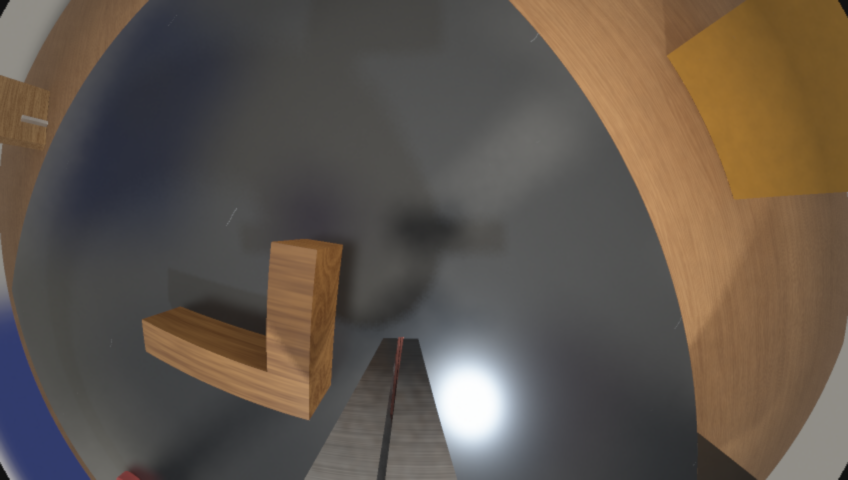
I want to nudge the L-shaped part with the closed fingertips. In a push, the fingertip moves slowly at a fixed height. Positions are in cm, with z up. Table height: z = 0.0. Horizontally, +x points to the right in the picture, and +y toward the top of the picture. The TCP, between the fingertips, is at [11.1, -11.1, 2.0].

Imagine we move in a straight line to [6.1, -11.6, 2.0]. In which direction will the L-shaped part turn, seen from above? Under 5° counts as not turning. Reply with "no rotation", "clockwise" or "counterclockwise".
no rotation
